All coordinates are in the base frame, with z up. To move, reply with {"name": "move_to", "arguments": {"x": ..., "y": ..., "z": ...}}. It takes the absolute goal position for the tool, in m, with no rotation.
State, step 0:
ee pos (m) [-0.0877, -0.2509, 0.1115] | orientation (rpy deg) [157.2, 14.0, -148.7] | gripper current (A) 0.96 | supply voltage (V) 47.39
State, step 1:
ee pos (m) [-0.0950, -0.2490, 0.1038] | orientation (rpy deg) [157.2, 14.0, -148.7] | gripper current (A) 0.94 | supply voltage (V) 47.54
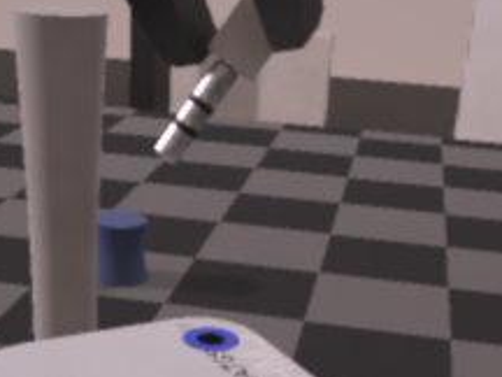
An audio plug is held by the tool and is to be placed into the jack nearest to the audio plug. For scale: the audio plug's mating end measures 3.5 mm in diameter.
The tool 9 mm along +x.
{"name": "move_to", "arguments": {"x": -0.0860, "y": -0.2490, "z": 0.1038}}

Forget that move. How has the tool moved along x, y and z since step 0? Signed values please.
[-0.0073, 0.0019, -0.0077]
